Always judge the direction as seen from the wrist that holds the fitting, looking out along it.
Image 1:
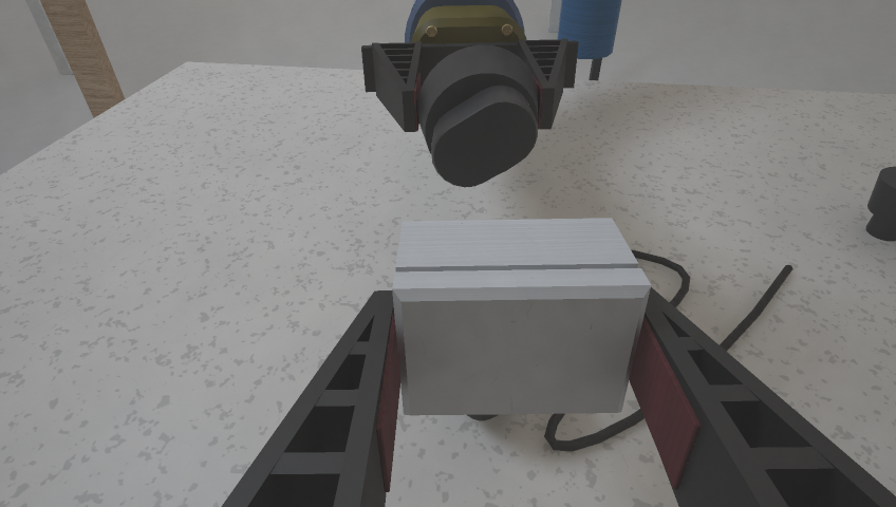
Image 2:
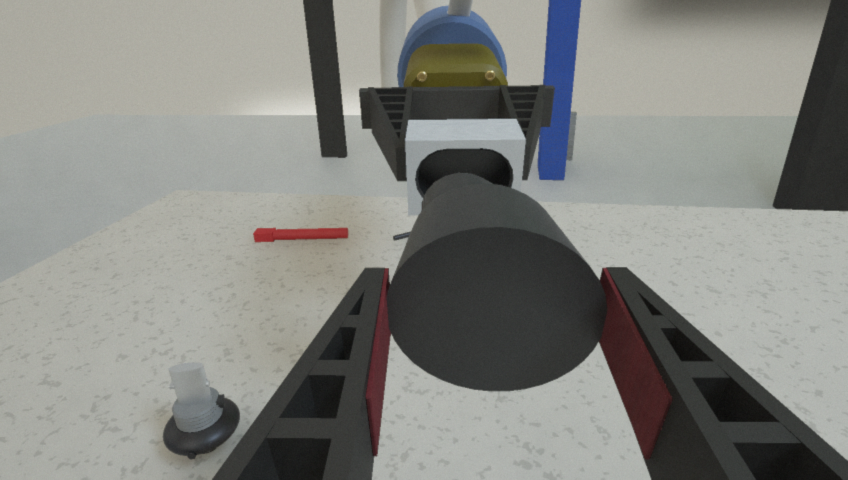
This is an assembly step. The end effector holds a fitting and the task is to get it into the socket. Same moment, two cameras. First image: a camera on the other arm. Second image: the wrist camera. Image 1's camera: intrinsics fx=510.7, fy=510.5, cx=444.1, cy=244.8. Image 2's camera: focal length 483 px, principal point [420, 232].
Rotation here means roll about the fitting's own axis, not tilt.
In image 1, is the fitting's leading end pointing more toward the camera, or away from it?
toward

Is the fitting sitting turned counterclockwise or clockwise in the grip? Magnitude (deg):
clockwise, 31 deg

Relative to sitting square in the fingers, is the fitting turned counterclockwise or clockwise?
clockwise
